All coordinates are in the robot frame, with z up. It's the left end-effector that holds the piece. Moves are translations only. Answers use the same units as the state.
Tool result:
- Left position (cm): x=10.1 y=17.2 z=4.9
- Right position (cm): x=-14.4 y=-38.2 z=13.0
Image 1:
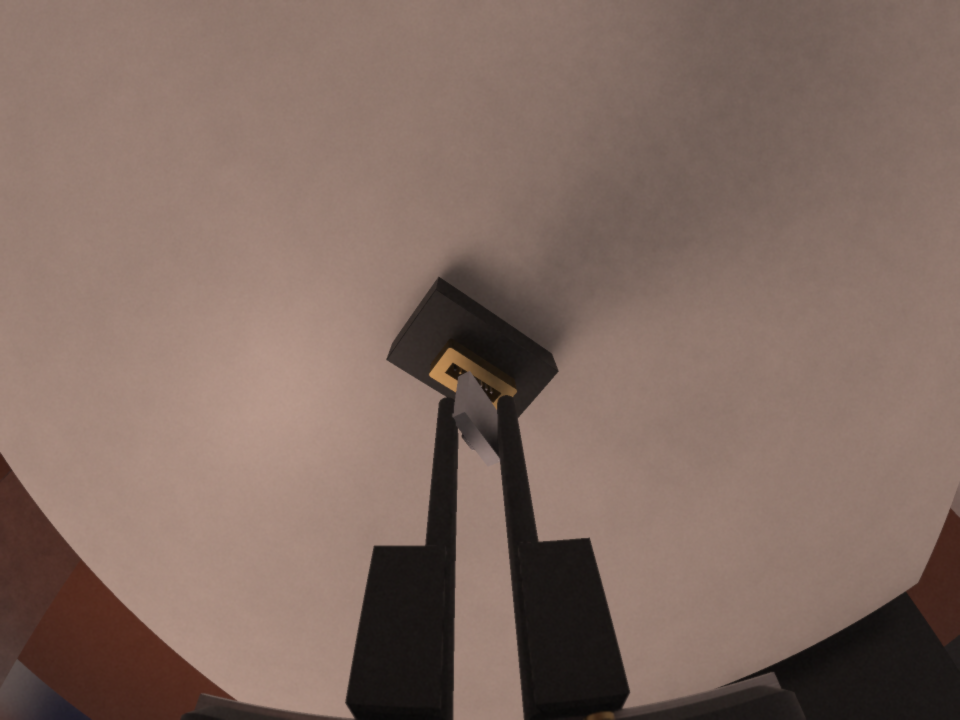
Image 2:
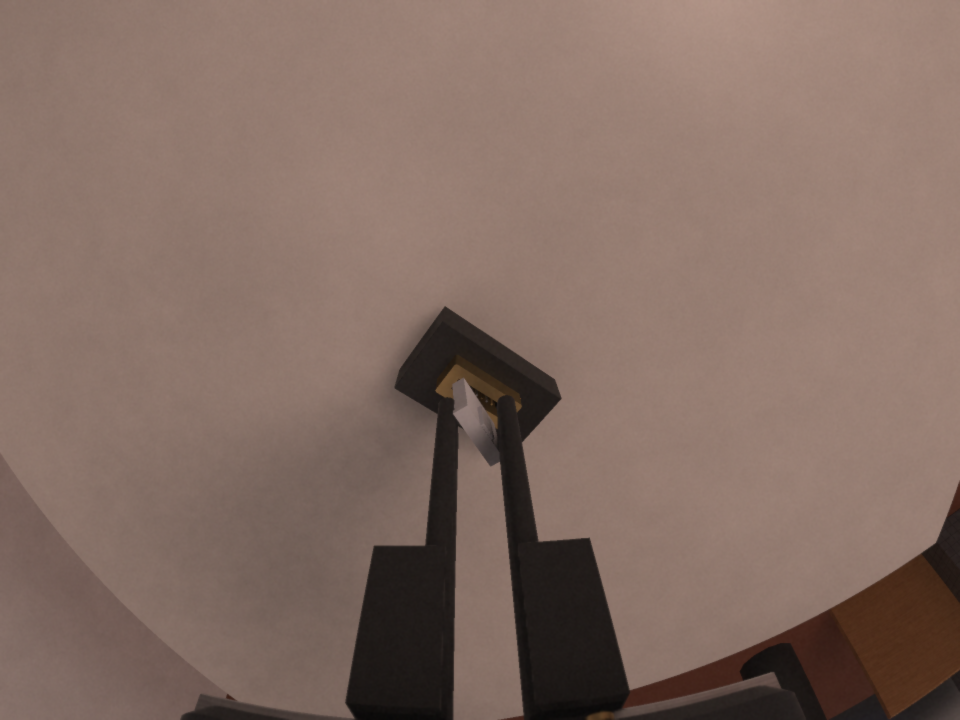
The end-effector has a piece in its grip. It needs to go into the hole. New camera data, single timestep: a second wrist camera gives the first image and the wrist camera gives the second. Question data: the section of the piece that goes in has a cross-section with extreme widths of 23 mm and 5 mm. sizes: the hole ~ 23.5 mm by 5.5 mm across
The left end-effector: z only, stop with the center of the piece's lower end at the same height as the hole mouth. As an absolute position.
x=10.1 y=17.2 z=4.2
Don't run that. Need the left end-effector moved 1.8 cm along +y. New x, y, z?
x=10.1 y=19.0 z=4.9
